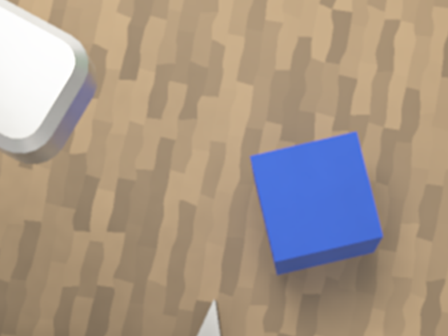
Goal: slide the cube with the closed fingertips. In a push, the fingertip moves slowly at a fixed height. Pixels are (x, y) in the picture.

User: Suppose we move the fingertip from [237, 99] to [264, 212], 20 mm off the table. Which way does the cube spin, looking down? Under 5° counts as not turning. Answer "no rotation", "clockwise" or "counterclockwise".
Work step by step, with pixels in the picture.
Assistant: In the picture, it goes mostly down.
The center of mass is at [314, 206].
The push's line passes left of the center of mass.
Pushing down, left of the center of mass, turns it counterclockwise.
Answer: counterclockwise
